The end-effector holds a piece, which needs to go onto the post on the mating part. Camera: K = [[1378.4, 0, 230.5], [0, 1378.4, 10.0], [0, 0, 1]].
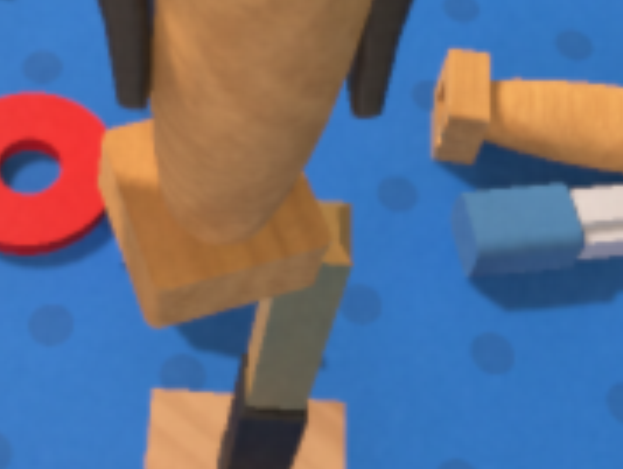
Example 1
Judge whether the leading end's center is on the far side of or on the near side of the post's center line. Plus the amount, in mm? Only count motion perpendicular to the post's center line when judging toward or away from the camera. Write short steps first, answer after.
Leading end at (205, 229), post at (319, 223)
Gap along the axis ≈ 7.4 mm
Pushed straight on, it lands at (200, 265)
Its miss has a component of 67.3 px to the near side
Scale that way ≈ 8.72 px/mm
Offset = 67.3 / 8.72 = 7.7 mm
Answer: near side, 7.7 mm
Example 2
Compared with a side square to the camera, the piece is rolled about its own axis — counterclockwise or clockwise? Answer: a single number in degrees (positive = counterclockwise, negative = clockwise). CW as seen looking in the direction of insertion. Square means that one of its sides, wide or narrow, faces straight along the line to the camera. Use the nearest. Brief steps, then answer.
Across its leading end, its midline runs from (120, 252) to (287, 208)
Square to the camera, that would run from (119, 209) to (291, 250)
So it's rolled about 31° counterclockwise
Answer: 31
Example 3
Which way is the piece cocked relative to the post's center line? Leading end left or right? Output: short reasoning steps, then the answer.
Leading end at (205, 229)
30 mm back along its center line: (248, 46)
If it were straight, that would be at (231, 44)
The difference has a component of 16.5 px right
At about 12.66 px/mm, that's 16.5 / 12.66 = 1.3 mm
Its back end leans asin(1.3 / 30) = 2° that way, so its leading end points left
Answer: left
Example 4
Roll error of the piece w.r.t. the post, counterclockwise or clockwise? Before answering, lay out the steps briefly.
Across its leading end, its midline runs from (120, 252) to (287, 208)
Matched to the post, that would run from (117, 221) to (293, 238)
So it's rolled about 22° counterclockwise
Answer: counterclockwise
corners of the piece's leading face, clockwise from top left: (94, 176), (256, 137), (319, 284), (148, 333)
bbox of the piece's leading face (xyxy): [94, 137, 319, 333]
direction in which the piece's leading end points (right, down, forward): [-0.13, 0.61, 0.78]
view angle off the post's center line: 30°
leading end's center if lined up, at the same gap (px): (329, 186)
